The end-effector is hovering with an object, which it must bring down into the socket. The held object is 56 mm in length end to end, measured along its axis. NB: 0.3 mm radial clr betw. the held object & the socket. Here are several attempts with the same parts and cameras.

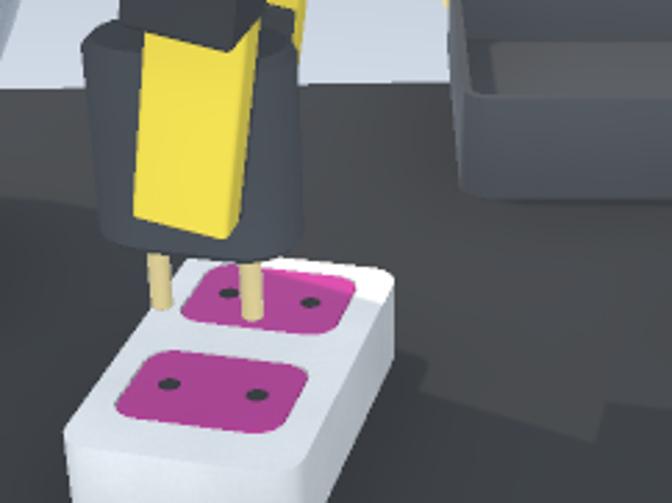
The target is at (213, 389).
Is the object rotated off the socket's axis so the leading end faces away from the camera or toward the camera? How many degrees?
0°

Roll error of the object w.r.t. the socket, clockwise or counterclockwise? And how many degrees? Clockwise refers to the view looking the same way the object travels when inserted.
0°

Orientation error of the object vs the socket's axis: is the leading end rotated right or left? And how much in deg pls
0°

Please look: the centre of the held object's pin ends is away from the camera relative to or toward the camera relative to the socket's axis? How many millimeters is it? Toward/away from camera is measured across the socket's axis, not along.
0.0 mm

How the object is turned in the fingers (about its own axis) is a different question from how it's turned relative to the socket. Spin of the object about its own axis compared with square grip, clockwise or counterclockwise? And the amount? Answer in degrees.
0°

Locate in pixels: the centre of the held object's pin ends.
(207, 312)

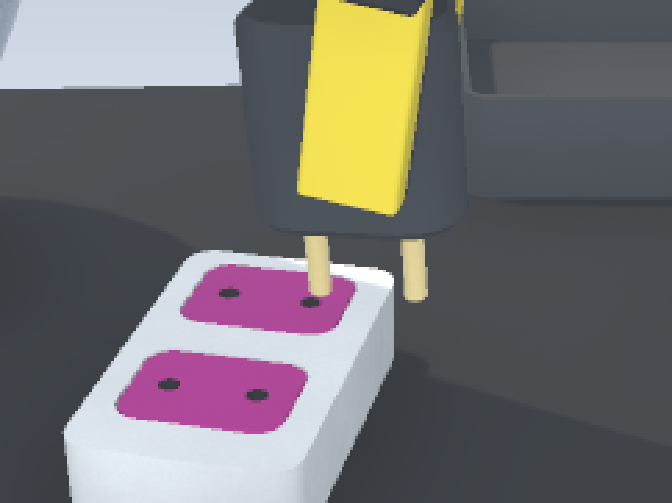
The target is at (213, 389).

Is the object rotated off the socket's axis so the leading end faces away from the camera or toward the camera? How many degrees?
1° toward

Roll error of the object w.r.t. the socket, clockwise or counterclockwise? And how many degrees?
0°

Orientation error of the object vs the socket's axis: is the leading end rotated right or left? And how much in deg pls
4° right

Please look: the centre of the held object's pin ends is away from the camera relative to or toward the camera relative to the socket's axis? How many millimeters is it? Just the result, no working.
12.0 mm toward

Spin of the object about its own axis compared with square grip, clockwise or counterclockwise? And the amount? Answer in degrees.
0°

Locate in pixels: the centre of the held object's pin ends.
(368, 295)

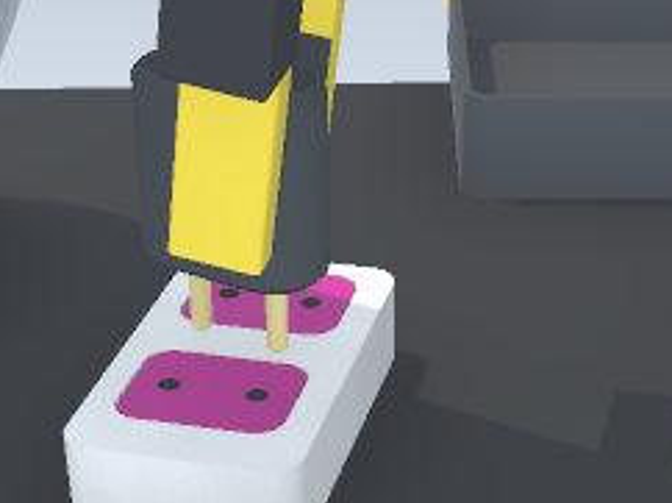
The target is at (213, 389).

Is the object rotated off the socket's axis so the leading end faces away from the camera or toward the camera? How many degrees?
2° toward

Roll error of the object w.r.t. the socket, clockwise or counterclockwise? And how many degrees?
18° clockwise

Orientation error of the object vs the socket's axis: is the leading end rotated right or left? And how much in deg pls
1° left

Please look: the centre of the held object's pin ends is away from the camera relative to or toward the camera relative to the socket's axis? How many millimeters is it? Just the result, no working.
4.2 mm away

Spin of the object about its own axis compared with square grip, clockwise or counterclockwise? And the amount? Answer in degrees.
18° clockwise

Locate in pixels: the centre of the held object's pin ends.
(239, 337)

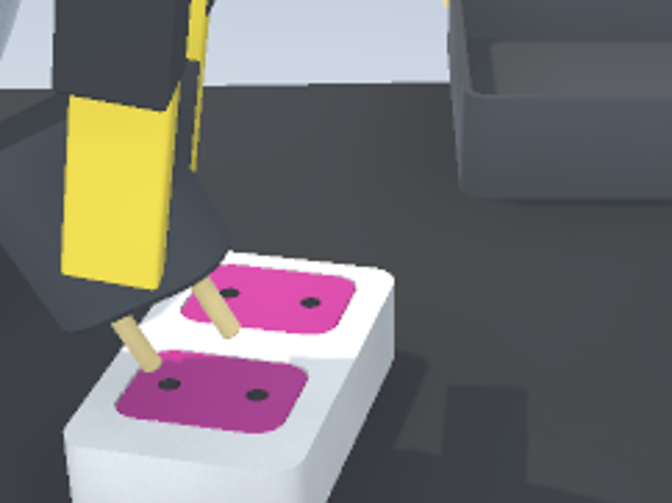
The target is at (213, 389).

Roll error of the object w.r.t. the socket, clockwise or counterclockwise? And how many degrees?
9° counterclockwise

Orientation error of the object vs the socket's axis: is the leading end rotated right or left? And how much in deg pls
27° right

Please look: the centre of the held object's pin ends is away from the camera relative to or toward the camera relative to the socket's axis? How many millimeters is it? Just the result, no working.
1.9 mm away

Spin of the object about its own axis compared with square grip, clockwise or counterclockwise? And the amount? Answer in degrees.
0°

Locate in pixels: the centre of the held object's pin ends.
(193, 350)
